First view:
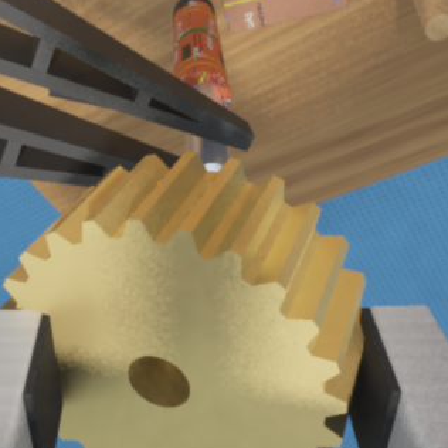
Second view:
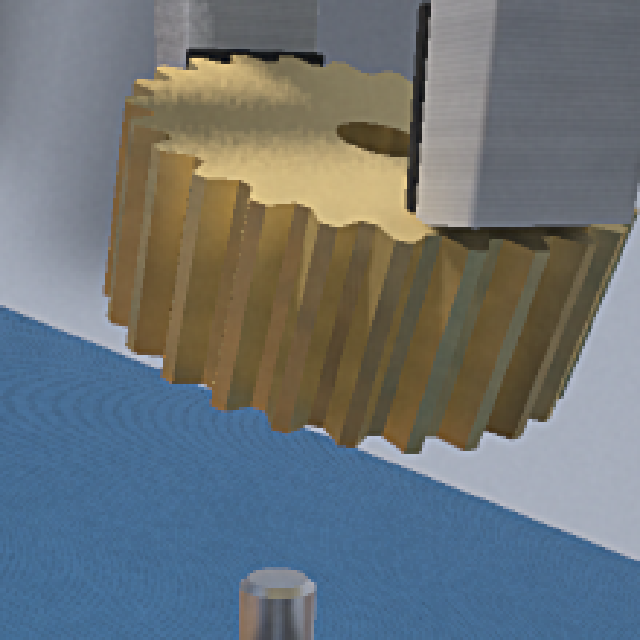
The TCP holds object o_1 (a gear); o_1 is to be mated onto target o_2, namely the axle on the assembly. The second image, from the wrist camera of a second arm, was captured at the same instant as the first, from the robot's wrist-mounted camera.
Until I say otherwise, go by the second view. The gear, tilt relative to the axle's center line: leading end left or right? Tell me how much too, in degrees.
Left, 11°
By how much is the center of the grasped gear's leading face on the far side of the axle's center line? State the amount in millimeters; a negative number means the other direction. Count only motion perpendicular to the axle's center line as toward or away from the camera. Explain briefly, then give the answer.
The second view: leading end at (334, 324), axle at (277, 577)
The first view: leading end at (205, 301), axle at (211, 188)
Let g be the gap along the axis, d the offset away from the second view's camera, and s the offset to the right in the second view
s ≈ 6.0 mm
In the second view it looks 31.3 mm out along the axis: 0.95 g + 0.33 d - 0.01 s = 31.3
In the first view it looks -3.1 mm across the axis (right is positive): 0.79 d - 0.61 s = -3.1
Solving: g = 32.8 mm, d = 0.7 mm
=> 0.7
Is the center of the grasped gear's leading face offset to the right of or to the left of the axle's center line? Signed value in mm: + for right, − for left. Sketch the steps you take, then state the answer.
Leading end at (334, 324), axle at (277, 577)
Gap along the axis ≈ 32.9 mm
Pushed straight on, it lands at (323, 577)
Its miss has a component of 45.2 px right
Scale that way ≈ 7.56 px/mm
Offset = 45.2 / 7.56 = 6.0 mm
=> 6.0
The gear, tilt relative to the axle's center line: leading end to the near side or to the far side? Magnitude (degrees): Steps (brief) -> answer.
If it were straight, the gear would be seen about 83° from end-on
It's seen about 65° from end-on
Its tail end leans 83 - 65 = 18° to the near side, so its leading end points to the far side
=> Far side, 18°
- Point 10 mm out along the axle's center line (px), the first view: (213, 211)
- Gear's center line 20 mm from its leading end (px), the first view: (164, 372)
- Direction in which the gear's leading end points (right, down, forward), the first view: [0.38, -0.57, 0.73]
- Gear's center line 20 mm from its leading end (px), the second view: (376, 160)
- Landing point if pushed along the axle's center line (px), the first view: (199, 211)
